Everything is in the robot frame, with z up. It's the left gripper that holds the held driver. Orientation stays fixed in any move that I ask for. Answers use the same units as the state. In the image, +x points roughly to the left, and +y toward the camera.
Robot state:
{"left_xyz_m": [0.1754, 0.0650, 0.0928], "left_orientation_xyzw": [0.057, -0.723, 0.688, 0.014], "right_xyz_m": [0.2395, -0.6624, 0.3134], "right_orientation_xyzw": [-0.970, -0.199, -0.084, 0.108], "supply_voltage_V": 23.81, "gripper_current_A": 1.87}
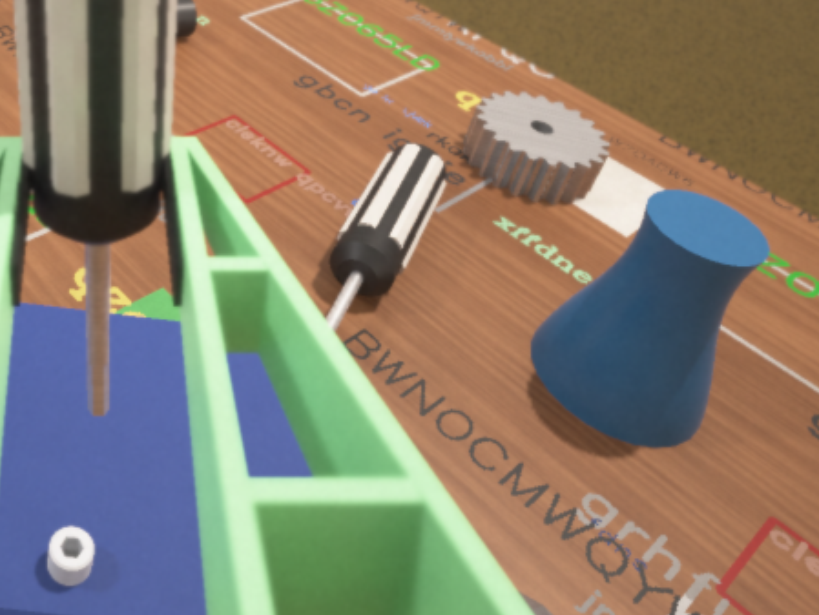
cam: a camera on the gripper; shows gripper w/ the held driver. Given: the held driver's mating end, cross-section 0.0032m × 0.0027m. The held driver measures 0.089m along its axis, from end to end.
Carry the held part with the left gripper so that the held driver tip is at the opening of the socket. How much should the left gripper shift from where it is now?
[0.0009, 0.0019, -0.0320]
